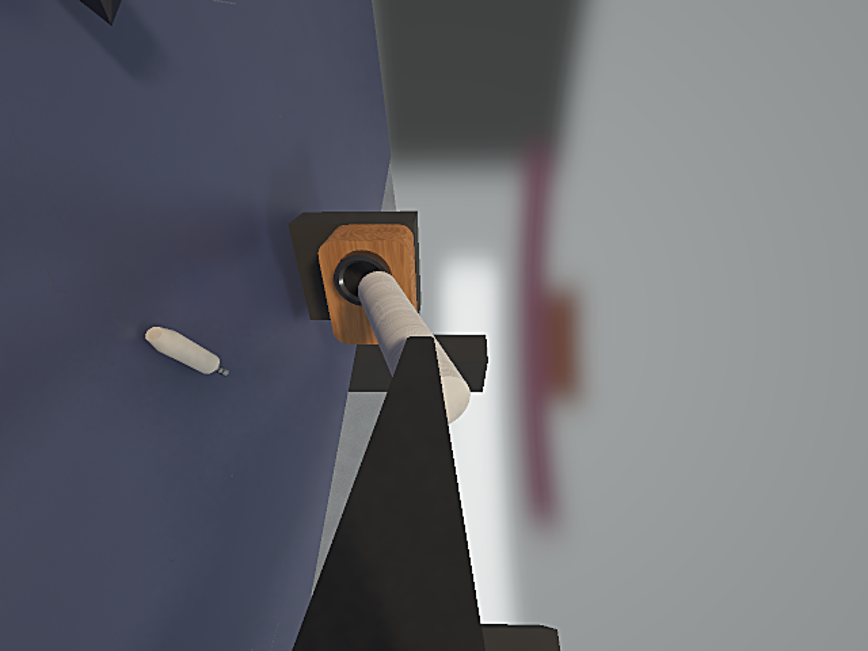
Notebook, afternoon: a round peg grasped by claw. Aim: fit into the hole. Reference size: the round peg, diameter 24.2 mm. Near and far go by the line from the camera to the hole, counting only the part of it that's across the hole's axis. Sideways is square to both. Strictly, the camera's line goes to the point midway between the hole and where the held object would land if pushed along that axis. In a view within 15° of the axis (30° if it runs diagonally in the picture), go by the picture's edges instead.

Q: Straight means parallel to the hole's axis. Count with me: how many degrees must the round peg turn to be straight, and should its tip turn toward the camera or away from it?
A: 11 degrees, toward the camera.
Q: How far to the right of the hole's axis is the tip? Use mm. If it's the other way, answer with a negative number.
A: +11
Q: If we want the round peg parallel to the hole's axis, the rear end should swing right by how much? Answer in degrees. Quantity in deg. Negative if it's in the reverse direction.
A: -19
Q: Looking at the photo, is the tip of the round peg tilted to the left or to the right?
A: To the left.
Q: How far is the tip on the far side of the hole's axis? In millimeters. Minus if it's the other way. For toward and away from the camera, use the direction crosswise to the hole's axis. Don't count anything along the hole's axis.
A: -11
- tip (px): (377, 290)
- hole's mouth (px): (362, 281)
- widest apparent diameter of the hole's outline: 41 px
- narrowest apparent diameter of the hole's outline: 35 px
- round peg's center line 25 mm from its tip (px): (387, 308)
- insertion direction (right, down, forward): [0.02, -0.52, 0.85]
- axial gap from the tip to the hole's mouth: 22 mm
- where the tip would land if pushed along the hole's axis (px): (383, 275)
